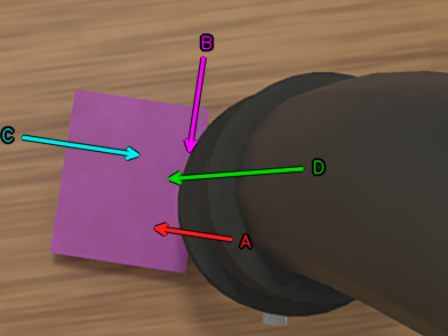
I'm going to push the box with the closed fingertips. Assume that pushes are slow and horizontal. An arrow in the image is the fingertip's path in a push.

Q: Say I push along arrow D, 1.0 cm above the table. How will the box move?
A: It slides along with almost no turn.

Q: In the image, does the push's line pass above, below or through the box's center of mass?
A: Through it

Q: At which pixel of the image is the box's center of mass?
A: (130, 183)

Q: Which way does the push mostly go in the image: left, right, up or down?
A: left

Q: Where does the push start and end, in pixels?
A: From (301, 168) to (170, 178)
